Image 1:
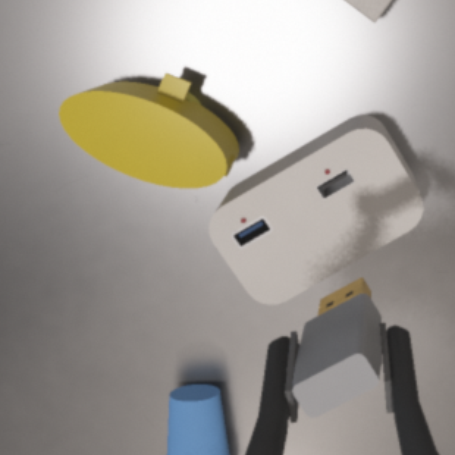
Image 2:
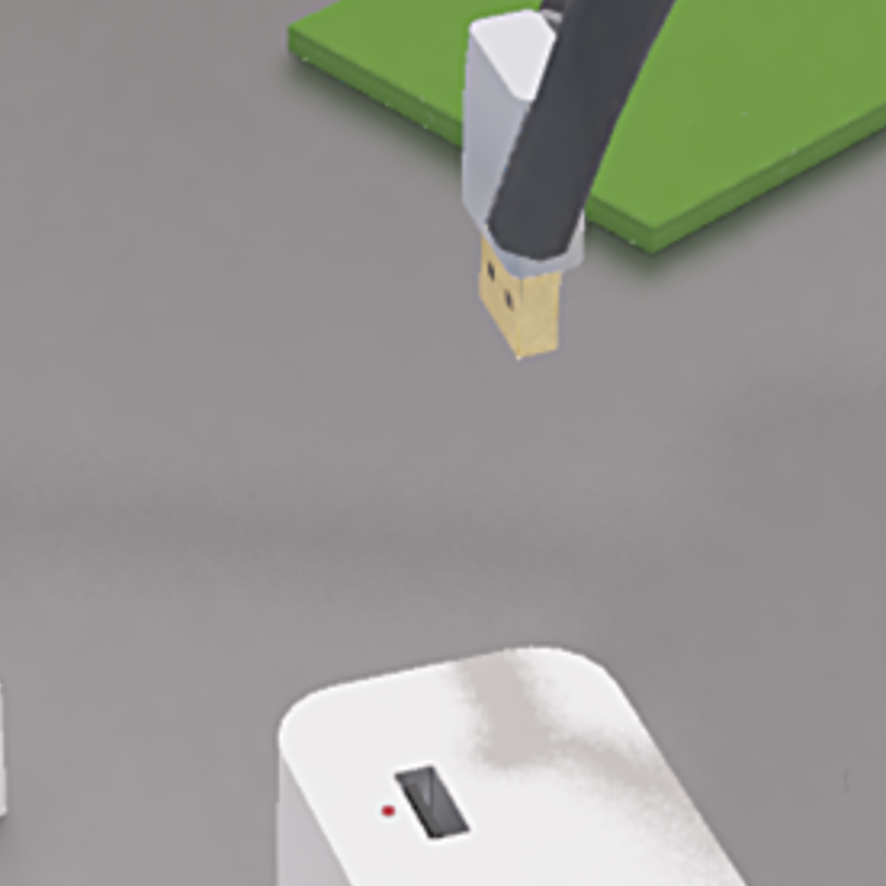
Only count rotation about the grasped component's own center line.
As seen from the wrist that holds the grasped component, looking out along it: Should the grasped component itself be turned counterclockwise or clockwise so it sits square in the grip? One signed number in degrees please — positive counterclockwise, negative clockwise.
-25
